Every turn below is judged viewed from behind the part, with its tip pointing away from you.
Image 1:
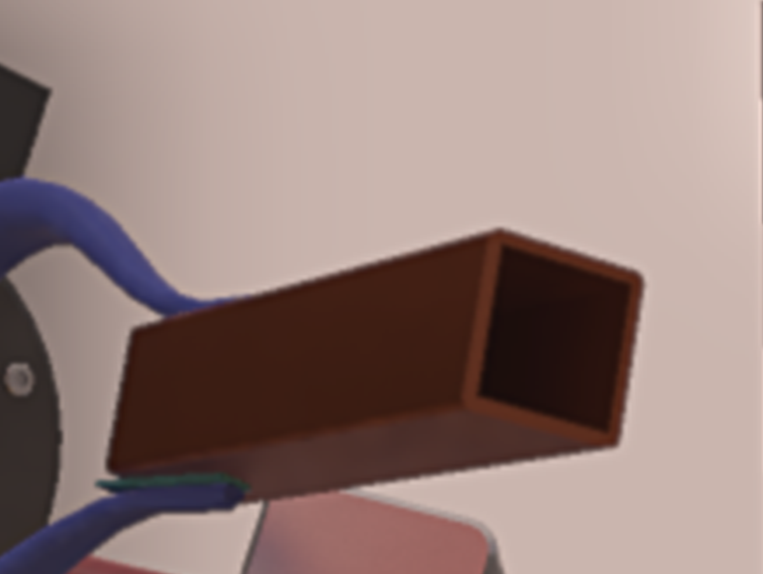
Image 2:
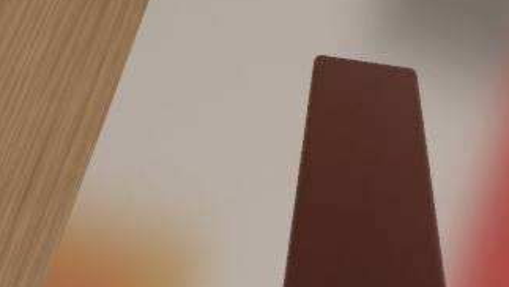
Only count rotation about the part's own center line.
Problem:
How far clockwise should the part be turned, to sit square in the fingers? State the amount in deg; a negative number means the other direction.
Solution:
-6.7
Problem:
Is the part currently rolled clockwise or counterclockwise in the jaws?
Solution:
Clockwise
